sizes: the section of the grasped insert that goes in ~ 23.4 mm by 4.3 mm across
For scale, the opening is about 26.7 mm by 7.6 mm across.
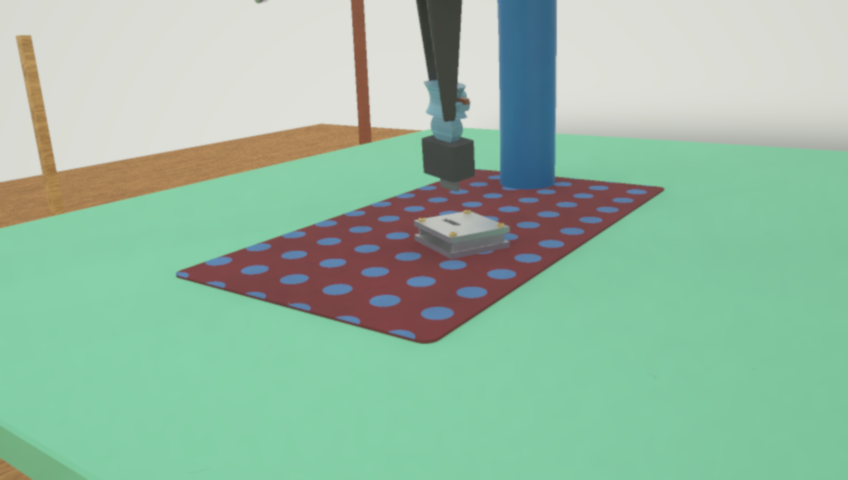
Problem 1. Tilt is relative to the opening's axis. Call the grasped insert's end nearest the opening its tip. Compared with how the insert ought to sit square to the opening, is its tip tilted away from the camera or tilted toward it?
Away from the camera
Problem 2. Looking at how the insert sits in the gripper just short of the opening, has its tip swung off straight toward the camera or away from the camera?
Its tip has swung 7° away from the camera.
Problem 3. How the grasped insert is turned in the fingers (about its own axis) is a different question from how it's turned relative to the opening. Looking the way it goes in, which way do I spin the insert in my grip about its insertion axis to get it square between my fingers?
Clockwise
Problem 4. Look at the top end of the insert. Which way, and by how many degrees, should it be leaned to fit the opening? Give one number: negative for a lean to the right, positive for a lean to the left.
-2°
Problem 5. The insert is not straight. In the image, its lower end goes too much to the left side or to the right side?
right
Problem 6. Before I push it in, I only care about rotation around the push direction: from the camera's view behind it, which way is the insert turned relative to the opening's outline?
Counterclockwise
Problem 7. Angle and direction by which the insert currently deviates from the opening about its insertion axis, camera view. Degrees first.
11° counterclockwise
